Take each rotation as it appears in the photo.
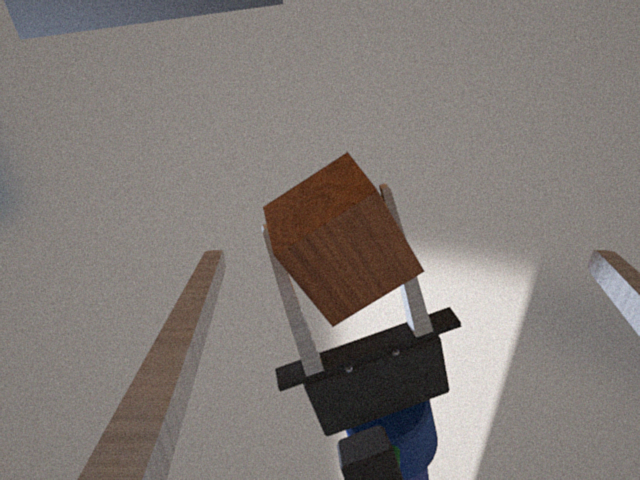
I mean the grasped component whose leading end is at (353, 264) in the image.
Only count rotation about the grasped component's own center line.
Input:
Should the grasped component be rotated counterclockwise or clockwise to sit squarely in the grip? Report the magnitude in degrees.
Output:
clockwise, 16°

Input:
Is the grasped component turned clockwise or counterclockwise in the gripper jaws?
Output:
counterclockwise
